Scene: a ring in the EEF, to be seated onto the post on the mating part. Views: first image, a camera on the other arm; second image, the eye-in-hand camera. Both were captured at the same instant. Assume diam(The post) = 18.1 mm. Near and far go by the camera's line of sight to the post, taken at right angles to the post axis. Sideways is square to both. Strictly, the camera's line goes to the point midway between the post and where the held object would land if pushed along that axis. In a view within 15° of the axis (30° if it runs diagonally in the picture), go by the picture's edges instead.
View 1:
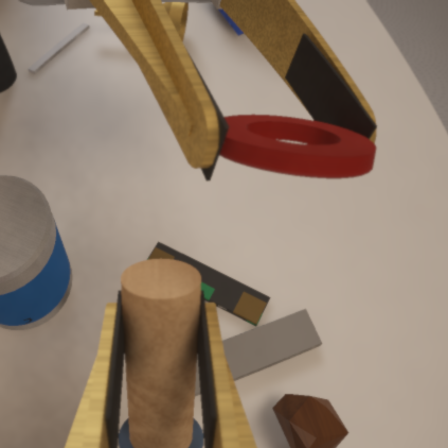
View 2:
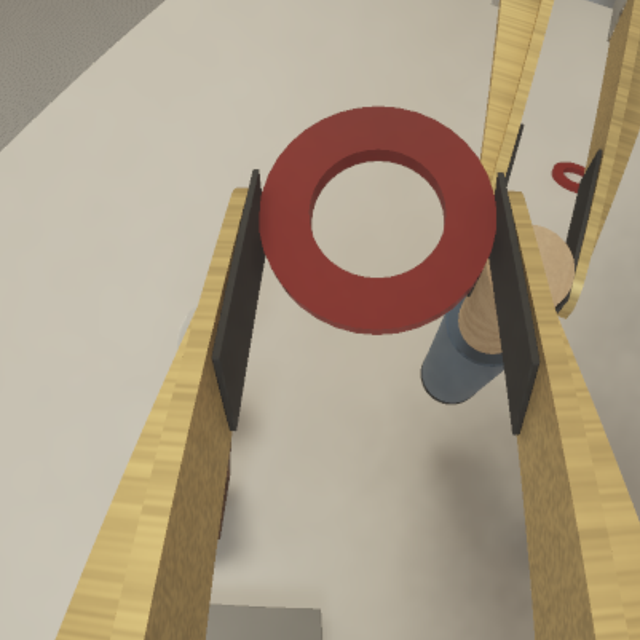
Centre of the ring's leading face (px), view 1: (291, 151)
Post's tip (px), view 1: (160, 277)
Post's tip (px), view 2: (531, 267)
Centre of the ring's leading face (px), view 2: (377, 221)
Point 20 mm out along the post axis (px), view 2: (553, 235)
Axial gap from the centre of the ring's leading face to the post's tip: 27.1 mm
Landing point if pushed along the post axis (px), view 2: (377, 267)
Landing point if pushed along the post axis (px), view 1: (279, 258)

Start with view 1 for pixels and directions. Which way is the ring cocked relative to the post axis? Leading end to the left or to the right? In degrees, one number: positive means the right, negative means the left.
-1

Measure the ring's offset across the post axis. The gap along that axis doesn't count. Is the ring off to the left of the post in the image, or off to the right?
It's off to the right.
